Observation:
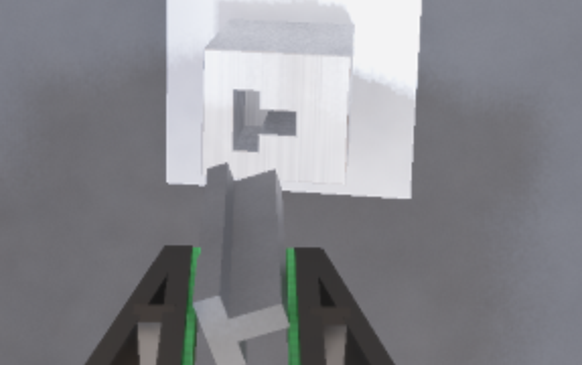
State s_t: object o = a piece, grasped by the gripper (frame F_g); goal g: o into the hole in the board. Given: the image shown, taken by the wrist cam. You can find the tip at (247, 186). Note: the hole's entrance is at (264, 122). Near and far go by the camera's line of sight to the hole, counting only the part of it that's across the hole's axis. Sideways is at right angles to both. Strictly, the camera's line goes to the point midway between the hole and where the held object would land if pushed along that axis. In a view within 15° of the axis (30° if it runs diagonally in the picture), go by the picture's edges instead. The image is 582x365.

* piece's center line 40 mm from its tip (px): (246, 300)
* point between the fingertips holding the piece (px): (243, 260)
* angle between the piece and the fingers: 14.1°
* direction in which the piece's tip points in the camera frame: [0.01, -0.28, 0.96]
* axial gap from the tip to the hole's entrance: 29 mm
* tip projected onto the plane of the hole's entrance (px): (264, 142)
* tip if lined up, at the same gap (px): (247, 163)
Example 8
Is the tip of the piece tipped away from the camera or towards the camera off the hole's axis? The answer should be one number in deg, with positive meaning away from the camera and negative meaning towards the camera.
-3.4
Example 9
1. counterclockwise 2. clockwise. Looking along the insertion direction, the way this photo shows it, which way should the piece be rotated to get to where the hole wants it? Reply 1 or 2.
2
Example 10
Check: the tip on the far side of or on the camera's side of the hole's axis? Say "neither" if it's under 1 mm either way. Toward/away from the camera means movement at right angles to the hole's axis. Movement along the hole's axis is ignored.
far side
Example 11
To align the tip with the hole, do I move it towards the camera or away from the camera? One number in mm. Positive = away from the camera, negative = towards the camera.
-4
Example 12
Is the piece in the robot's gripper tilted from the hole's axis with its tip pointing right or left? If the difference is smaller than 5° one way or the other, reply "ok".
left
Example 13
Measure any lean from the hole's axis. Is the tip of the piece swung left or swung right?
It's swung left.
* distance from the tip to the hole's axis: 5 mm
